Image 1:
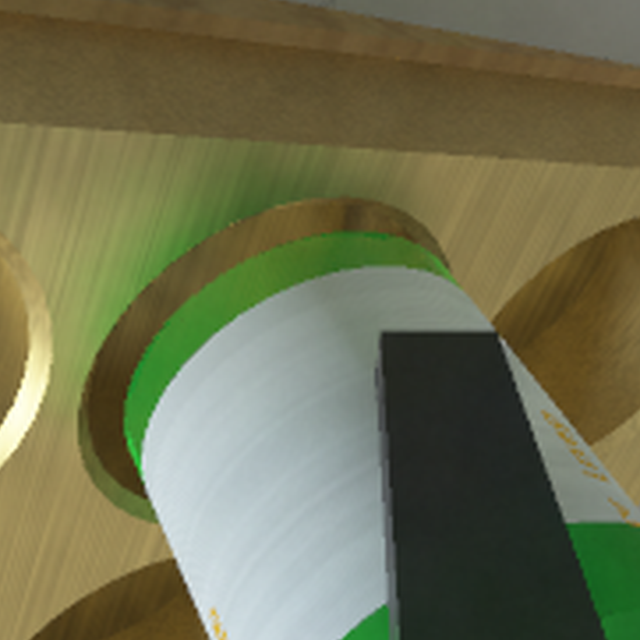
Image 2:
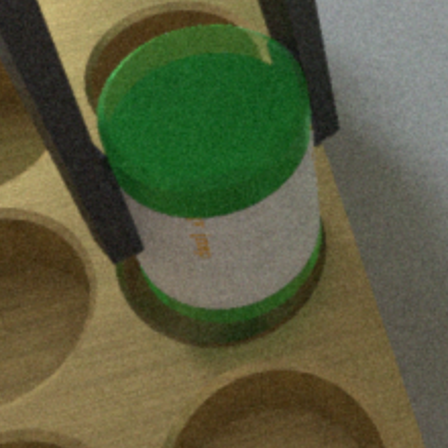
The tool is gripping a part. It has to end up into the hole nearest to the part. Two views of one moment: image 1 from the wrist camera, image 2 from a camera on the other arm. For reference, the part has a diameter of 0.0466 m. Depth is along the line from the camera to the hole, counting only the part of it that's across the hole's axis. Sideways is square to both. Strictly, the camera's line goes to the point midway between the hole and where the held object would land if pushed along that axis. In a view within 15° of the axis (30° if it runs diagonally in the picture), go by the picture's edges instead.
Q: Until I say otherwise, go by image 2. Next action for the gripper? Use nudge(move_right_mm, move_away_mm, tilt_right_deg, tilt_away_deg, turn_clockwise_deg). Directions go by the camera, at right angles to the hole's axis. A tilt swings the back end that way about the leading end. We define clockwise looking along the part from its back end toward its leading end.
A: nudge(-2.6, 0.4, 3, -3, 0)
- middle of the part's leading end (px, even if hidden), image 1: (292, 368)
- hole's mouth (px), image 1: (275, 375)
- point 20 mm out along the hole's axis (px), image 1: (351, 480)
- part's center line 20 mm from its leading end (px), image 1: (359, 480)
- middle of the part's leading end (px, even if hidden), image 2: (231, 242)
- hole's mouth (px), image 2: (221, 245)
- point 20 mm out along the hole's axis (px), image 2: (217, 205)
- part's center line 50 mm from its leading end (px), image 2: (207, 123)
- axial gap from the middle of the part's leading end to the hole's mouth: 2 mm
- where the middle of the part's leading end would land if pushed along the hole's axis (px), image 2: (231, 245)
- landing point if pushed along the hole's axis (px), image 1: (286, 359)
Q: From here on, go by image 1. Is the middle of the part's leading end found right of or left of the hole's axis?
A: right
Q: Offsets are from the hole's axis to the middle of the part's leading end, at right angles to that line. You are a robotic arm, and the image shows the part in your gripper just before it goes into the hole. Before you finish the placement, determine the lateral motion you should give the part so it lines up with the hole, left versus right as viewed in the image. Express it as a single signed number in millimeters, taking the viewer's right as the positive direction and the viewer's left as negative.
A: -2 mm
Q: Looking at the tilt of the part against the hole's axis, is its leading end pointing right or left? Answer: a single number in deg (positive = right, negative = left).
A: 4
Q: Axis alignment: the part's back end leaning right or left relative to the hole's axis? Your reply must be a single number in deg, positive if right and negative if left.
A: -4
